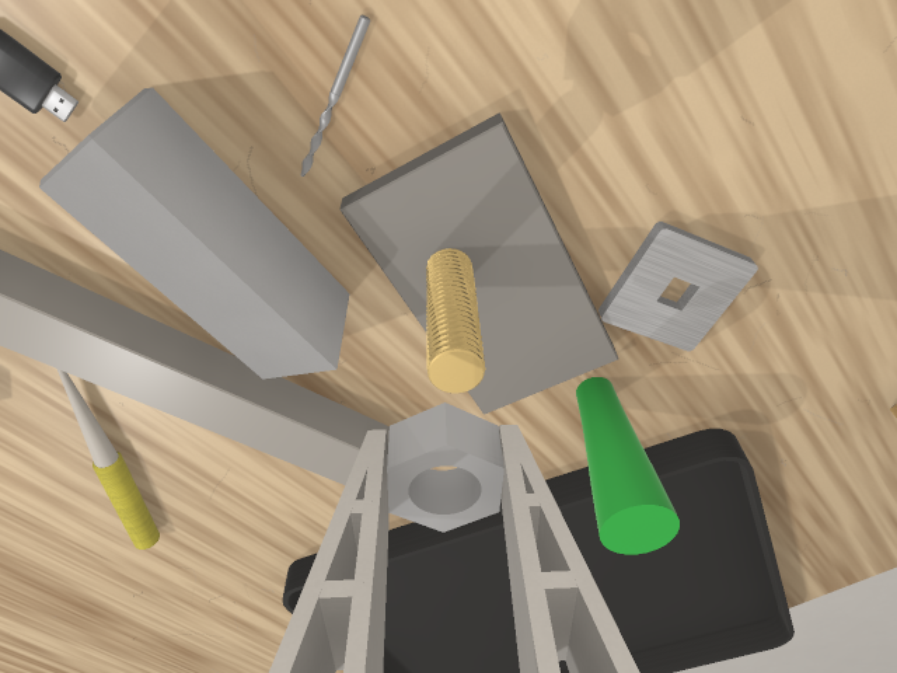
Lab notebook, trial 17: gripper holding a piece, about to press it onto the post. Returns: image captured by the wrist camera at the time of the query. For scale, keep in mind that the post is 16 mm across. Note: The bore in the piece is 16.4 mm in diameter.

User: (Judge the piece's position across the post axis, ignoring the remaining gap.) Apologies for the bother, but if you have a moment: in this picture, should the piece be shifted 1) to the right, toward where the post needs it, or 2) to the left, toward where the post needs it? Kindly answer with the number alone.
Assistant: 1

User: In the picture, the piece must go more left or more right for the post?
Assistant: More right

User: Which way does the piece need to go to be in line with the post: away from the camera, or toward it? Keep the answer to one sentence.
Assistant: It needs to go toward the camera.

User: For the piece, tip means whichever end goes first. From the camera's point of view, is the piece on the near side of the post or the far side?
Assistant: The far side.

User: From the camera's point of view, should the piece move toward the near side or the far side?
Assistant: Toward the near side.
